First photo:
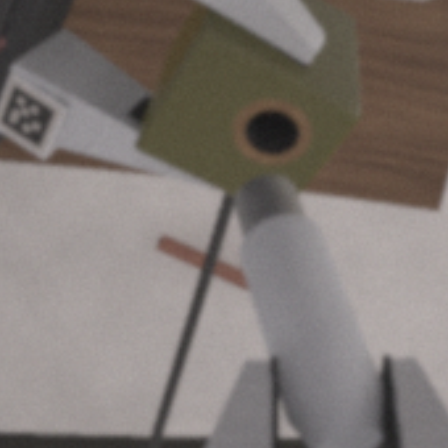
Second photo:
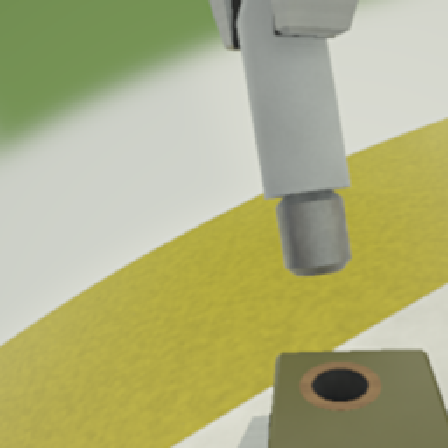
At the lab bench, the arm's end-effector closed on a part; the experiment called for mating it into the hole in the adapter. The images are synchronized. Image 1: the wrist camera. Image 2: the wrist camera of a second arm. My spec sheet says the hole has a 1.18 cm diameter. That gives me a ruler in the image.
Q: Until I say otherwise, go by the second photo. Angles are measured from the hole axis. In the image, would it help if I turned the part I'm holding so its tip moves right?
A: No

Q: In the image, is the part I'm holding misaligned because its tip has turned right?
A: Yes

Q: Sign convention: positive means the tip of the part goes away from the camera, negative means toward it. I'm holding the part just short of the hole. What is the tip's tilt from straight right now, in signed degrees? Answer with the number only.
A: -16

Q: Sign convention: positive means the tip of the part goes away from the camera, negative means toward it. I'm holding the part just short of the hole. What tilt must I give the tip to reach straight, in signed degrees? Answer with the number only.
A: 16

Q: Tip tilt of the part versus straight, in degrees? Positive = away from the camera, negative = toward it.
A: -16°

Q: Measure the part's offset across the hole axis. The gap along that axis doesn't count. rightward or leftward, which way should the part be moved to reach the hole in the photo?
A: rightward

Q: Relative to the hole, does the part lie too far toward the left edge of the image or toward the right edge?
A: It lies too far toward the left edge.

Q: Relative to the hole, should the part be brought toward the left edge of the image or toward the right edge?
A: It should be brought toward the right edge.

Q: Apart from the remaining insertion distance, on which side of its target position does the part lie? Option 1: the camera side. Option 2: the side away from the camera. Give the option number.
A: 1

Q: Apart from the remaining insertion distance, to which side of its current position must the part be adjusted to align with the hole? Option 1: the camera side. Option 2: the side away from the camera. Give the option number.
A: 2

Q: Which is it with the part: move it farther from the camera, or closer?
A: Move it farther from the camera, 2.1 mm.
